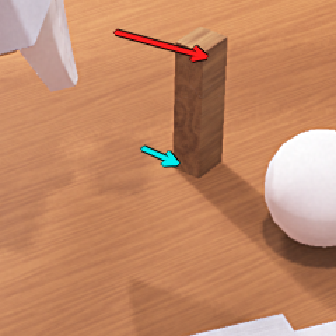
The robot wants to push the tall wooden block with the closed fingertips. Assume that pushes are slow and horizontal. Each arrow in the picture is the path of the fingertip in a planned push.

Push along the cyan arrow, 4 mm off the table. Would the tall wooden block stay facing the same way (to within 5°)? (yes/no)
no
